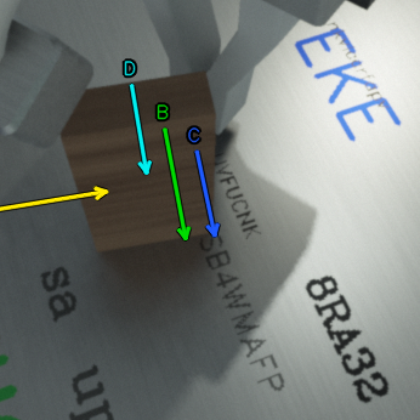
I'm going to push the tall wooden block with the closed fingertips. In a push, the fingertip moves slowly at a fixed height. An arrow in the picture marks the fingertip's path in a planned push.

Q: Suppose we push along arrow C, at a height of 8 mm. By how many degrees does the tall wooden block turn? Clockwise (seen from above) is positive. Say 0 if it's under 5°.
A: 55
